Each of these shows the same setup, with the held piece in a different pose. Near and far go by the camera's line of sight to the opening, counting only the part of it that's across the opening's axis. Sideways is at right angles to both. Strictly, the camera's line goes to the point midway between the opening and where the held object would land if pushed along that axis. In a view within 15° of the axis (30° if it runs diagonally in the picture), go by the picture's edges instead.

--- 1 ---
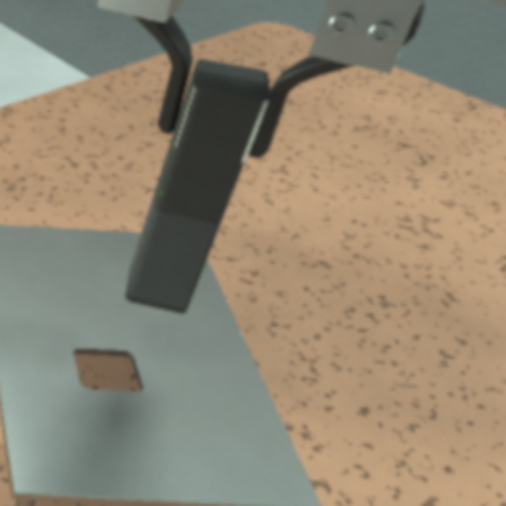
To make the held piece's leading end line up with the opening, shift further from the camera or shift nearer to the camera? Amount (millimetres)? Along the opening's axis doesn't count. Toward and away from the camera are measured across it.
nearer, 13 mm

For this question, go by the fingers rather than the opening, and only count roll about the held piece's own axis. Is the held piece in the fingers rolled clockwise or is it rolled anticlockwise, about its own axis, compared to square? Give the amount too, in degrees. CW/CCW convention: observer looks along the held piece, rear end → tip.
anticlockwise, 14.9 degrees

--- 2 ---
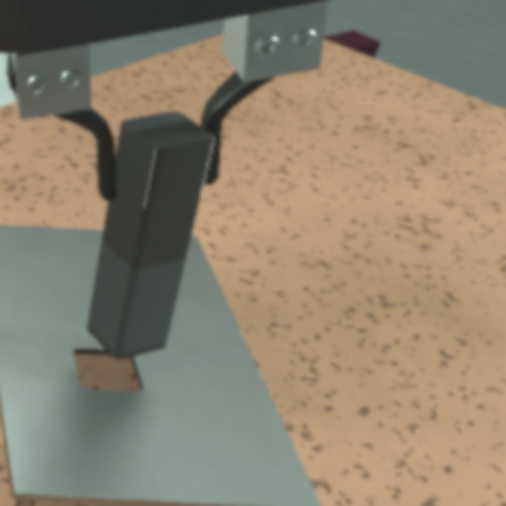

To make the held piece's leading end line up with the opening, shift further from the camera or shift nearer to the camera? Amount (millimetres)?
nearer, 5 mm

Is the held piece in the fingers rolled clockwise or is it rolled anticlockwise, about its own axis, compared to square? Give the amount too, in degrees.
anticlockwise, 21.0 degrees

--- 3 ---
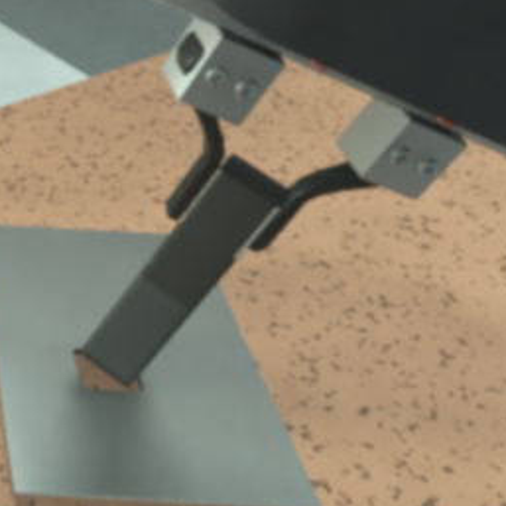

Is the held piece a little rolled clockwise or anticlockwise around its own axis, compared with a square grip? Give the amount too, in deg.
clockwise, 31.5 degrees

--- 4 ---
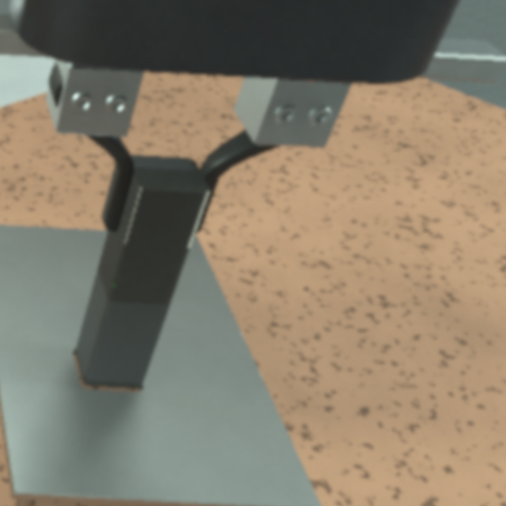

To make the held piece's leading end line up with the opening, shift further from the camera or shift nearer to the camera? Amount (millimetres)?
0 mm

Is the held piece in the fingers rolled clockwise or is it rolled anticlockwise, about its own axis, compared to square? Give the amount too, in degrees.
0.0 degrees

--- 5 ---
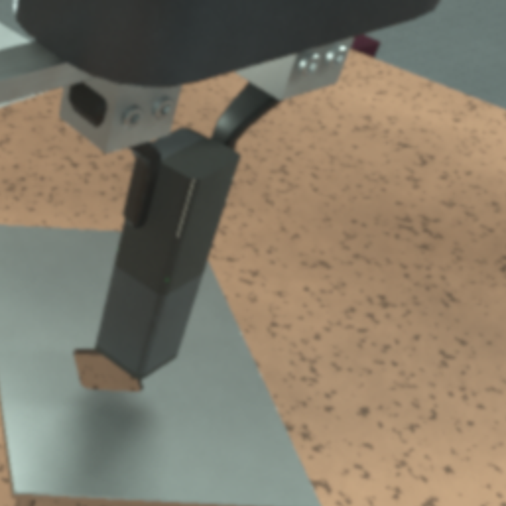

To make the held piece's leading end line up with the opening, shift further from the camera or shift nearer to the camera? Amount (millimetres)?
further, 3 mm

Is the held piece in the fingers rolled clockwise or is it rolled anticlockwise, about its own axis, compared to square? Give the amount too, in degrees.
anticlockwise, 11.0 degrees

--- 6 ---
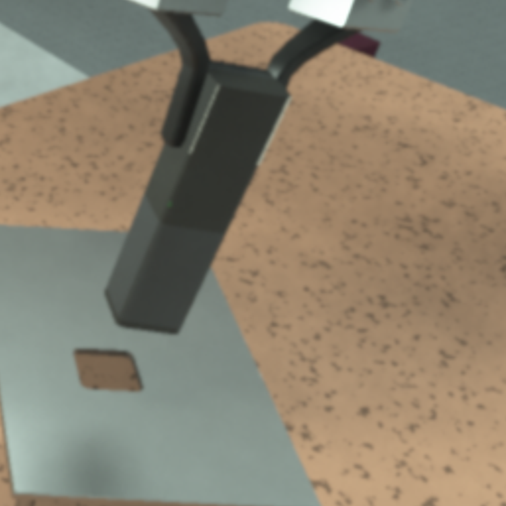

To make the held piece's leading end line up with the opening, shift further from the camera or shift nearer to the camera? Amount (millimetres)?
further, 11 mm

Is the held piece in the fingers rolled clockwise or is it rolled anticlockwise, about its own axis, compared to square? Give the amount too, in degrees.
clockwise, 17.4 degrees

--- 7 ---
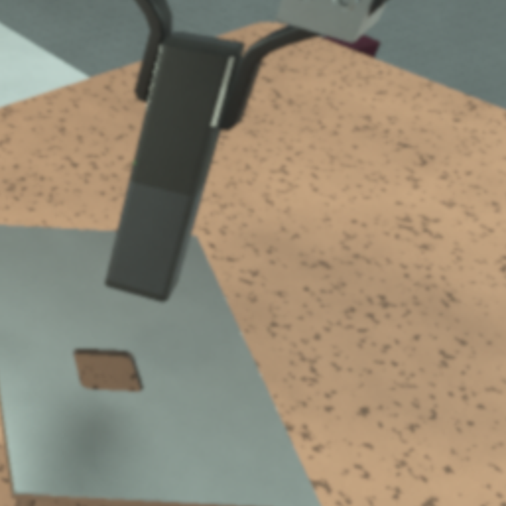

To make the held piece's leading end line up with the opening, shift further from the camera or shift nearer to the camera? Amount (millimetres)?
nearer, 5 mm

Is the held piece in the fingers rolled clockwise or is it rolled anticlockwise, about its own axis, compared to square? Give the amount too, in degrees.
anticlockwise, 10.5 degrees

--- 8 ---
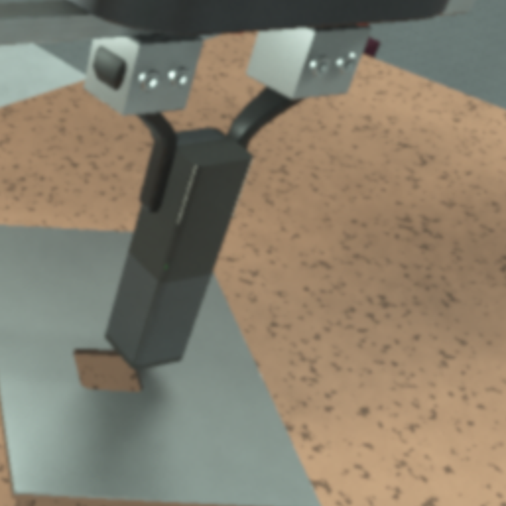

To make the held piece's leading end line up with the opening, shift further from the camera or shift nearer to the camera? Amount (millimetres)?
nearer, 6 mm

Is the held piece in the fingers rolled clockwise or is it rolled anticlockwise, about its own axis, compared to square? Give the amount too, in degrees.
0.0 degrees
